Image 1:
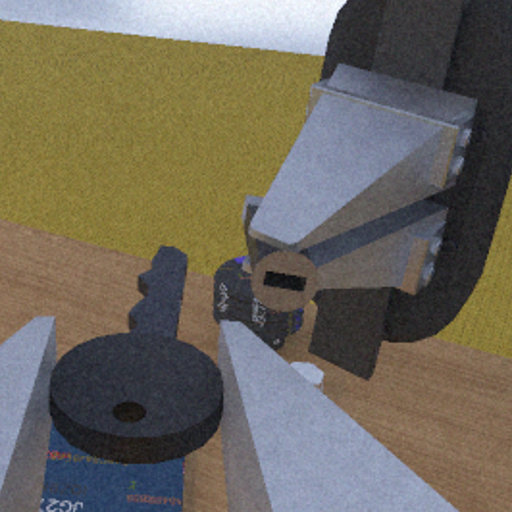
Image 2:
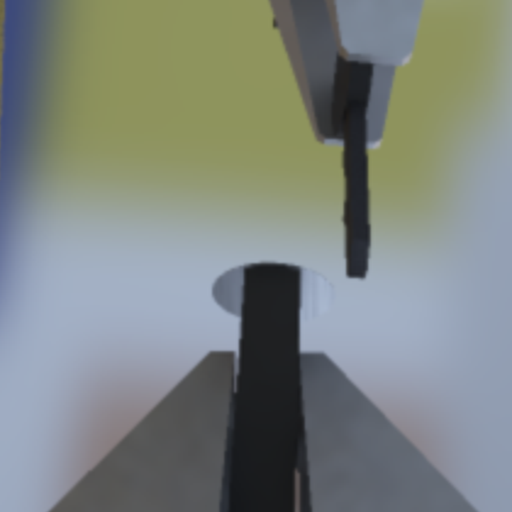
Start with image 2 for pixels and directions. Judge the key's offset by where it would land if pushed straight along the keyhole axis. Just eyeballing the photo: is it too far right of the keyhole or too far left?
It's too far right.
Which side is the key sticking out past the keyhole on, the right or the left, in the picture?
right
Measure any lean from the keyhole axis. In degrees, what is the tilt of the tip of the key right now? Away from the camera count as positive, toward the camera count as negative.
-5°
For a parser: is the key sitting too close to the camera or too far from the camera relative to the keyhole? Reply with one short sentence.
It is too far from the camera.
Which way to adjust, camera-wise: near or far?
Near.
